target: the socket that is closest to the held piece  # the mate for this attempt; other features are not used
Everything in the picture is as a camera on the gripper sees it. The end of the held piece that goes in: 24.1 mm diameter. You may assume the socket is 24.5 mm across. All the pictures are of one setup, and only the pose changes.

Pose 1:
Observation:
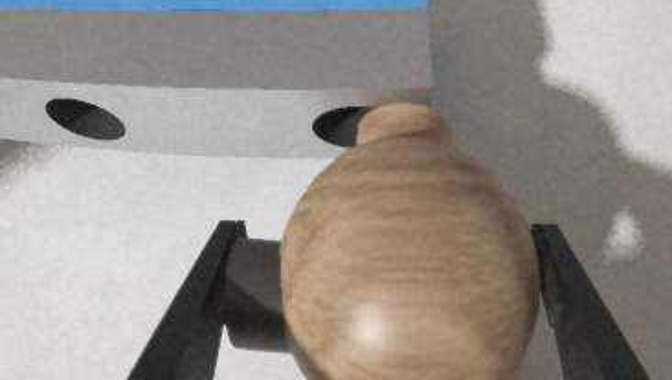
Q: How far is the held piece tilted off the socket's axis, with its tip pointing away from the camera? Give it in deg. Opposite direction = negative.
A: 2
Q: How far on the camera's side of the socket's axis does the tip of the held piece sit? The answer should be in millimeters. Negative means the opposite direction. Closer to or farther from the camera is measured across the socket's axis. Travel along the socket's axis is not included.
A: 2

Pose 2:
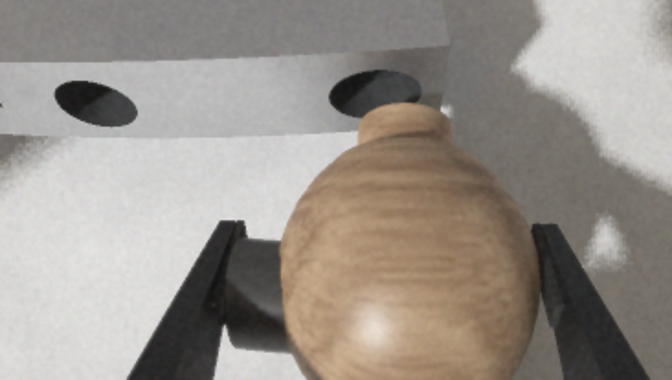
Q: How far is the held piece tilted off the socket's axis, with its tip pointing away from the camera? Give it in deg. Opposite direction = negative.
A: 1
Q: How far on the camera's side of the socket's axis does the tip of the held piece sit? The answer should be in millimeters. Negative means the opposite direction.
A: -1

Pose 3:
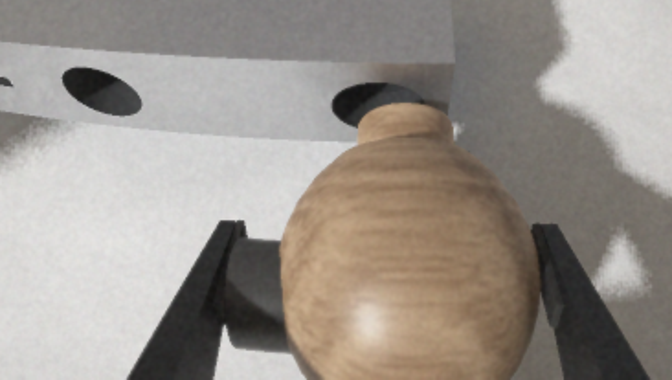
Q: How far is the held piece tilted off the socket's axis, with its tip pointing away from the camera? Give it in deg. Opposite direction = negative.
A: 0
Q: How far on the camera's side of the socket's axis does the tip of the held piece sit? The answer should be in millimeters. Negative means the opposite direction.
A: -1

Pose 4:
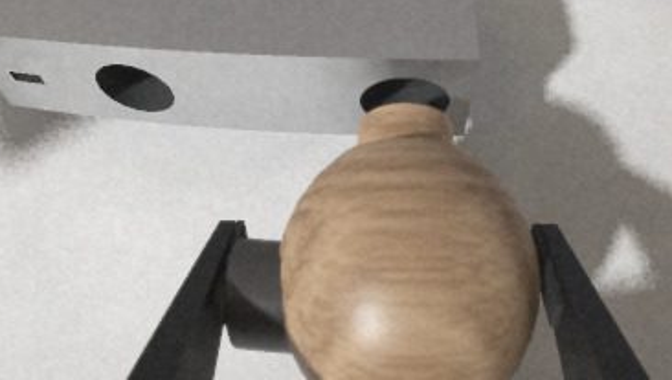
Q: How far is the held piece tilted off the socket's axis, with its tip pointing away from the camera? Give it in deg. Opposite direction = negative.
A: 0
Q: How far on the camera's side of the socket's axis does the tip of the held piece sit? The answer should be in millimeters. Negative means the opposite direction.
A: 5

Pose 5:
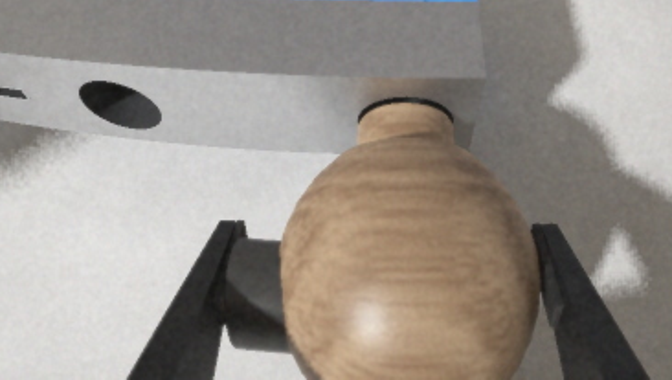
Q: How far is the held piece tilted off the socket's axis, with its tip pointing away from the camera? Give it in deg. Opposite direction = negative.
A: 0
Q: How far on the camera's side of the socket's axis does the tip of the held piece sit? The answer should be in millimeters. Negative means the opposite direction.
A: 0

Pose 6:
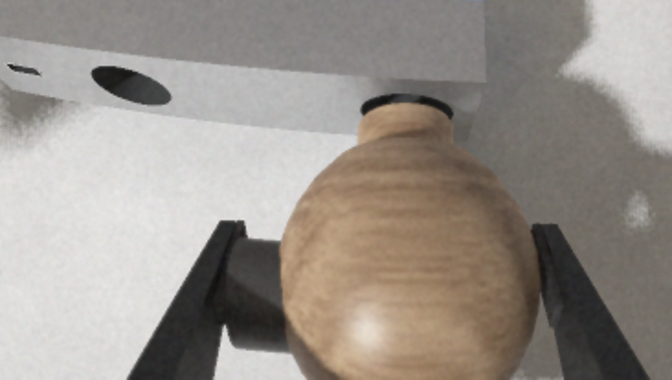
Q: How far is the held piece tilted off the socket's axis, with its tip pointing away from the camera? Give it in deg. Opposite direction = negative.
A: 8
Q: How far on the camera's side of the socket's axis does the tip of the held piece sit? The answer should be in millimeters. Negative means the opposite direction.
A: 3

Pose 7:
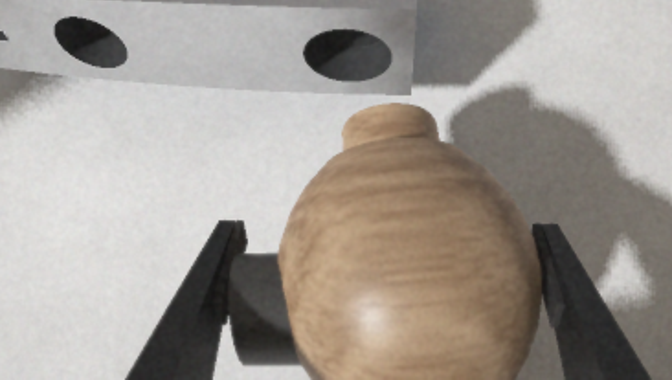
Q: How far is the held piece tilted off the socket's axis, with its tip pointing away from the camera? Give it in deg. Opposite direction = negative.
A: 0
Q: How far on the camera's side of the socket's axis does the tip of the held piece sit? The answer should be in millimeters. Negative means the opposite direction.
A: -1

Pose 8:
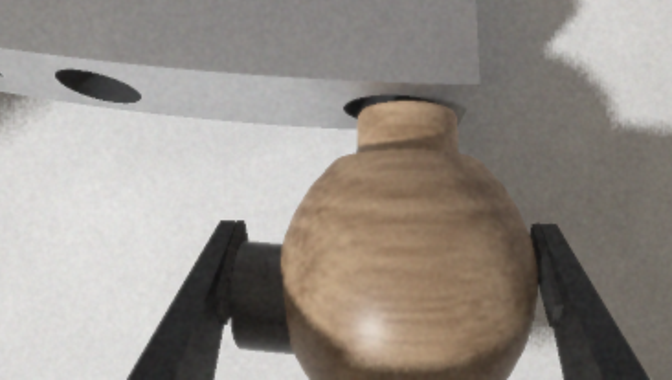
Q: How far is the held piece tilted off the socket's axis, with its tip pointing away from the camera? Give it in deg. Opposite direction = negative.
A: -1
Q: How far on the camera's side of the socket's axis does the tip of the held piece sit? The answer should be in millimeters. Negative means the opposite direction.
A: 2
